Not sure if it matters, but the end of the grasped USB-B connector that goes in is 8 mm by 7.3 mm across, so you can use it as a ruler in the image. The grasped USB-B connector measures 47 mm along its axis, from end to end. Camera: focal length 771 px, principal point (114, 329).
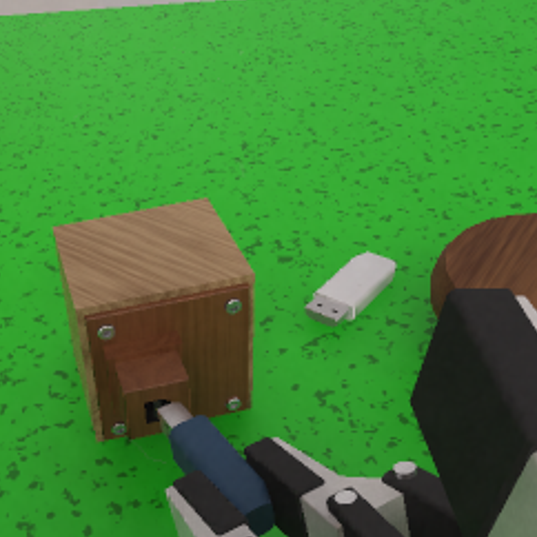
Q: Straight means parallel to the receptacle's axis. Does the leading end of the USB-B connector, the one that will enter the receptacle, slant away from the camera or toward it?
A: away

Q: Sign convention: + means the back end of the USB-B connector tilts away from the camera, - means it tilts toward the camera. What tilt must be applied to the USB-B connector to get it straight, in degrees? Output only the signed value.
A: +4

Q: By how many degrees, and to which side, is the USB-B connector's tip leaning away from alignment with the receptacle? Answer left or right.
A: 13 degrees, left

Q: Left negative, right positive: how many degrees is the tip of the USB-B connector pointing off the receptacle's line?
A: -13°

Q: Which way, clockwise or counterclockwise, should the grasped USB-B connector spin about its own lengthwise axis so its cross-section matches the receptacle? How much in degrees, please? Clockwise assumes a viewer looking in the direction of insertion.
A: clockwise, 4°

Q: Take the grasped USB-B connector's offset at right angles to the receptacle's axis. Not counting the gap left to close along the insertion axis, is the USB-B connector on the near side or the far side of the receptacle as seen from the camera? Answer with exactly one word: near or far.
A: near

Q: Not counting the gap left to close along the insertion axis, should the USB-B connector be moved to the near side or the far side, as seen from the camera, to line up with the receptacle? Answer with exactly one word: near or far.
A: far

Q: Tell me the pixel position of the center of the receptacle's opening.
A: (158, 410)

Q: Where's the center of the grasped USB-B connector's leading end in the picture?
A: (170, 414)

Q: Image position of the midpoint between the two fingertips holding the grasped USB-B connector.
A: (229, 489)

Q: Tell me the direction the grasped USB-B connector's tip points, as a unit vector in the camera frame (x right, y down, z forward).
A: [-0.39, -0.45, 0.81]

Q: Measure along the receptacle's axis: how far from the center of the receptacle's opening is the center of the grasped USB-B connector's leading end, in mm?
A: 4.9 mm

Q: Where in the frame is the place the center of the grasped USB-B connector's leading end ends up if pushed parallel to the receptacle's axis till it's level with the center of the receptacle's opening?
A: (165, 402)

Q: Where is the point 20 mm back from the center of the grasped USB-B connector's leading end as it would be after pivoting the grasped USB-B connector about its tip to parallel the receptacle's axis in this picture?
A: (189, 466)
